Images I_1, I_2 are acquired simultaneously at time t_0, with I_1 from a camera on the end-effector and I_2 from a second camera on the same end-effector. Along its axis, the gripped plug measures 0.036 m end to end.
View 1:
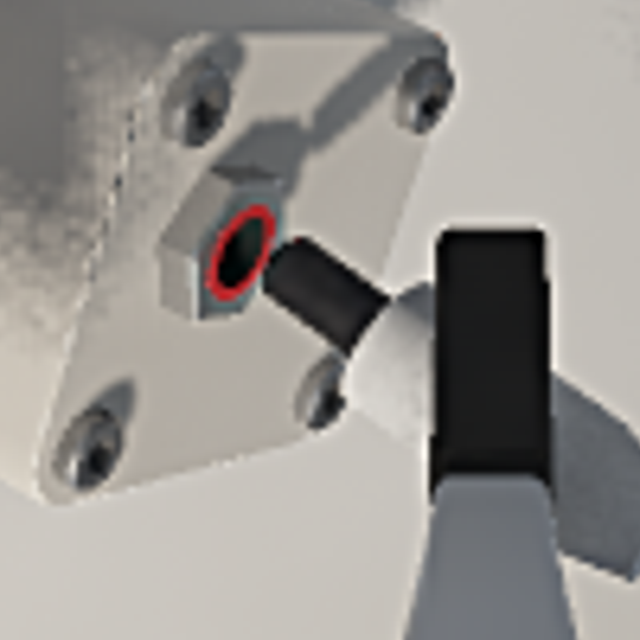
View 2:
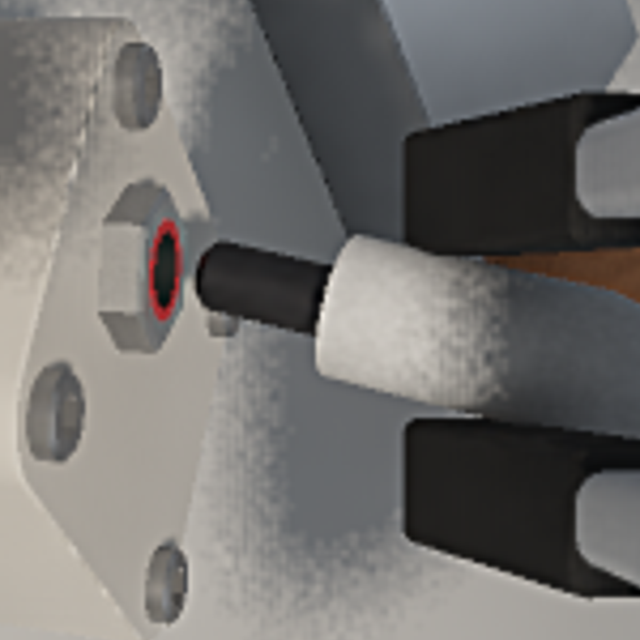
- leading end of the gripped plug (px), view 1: (279, 260)
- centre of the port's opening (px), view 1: (241, 252)
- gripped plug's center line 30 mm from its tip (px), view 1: (589, 489)
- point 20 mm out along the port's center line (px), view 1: (456, 361)
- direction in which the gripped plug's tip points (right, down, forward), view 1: [-0.76, -0.56, 0.33]
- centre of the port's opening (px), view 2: (165, 270)
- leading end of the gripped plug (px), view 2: (204, 272)
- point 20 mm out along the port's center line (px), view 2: (429, 284)
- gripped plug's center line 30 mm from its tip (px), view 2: (604, 368)
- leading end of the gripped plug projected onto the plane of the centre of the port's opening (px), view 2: (169, 270)
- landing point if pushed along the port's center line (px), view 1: (250, 245)
